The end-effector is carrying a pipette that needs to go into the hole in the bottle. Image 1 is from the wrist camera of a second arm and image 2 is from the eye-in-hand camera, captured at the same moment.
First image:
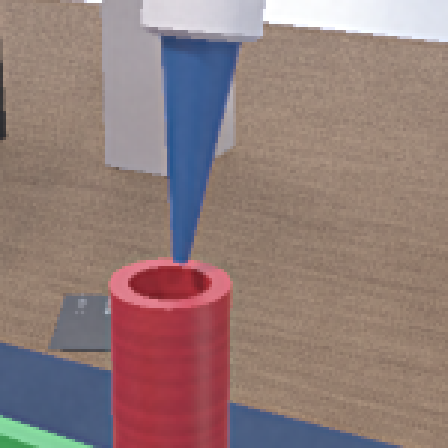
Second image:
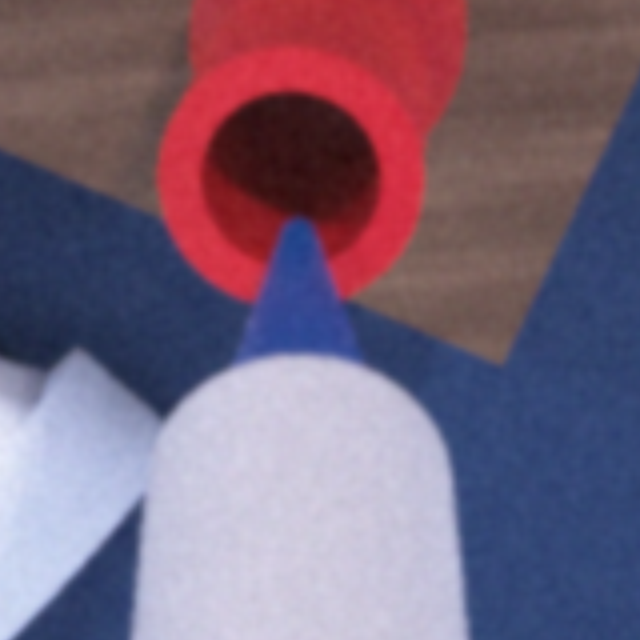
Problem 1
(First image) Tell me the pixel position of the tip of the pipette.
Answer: (180, 262)
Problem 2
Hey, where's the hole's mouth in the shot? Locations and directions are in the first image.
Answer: (169, 282)
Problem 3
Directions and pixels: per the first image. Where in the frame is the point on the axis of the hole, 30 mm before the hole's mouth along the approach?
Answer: (168, 85)
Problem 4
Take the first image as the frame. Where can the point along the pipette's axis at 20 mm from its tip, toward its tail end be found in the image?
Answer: (192, 129)
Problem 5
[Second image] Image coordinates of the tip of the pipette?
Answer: (298, 234)
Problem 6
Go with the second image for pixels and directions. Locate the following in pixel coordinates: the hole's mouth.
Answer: (291, 180)
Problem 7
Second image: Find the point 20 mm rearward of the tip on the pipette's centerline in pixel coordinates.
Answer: (299, 372)
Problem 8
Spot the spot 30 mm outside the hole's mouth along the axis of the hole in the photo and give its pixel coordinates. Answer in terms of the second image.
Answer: (263, 286)
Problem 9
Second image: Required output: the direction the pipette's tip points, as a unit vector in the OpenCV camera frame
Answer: [-0.06, -0.47, 0.88]
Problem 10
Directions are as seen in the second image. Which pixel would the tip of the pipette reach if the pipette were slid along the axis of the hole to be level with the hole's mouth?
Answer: (299, 228)
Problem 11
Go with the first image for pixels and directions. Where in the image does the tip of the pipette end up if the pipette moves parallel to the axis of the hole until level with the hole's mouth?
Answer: (180, 274)
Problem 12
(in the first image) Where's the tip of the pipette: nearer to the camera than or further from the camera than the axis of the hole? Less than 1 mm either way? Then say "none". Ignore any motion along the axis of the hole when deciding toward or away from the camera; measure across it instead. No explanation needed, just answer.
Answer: further
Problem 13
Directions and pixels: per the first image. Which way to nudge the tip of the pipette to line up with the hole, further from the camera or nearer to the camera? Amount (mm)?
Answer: 3.0 mm nearer
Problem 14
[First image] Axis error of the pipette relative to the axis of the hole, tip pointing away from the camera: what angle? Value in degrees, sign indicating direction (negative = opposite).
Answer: -11.5
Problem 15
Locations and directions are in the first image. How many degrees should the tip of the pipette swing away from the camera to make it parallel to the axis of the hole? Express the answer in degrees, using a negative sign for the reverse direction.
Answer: 11.5
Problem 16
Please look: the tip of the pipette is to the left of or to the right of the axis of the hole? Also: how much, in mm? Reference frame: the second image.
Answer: 0.5 mm right
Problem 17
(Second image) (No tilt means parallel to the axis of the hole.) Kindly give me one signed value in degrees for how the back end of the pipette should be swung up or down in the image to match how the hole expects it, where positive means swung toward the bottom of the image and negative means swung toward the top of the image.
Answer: -12.4°
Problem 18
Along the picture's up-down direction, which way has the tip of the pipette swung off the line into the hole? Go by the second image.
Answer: Upward
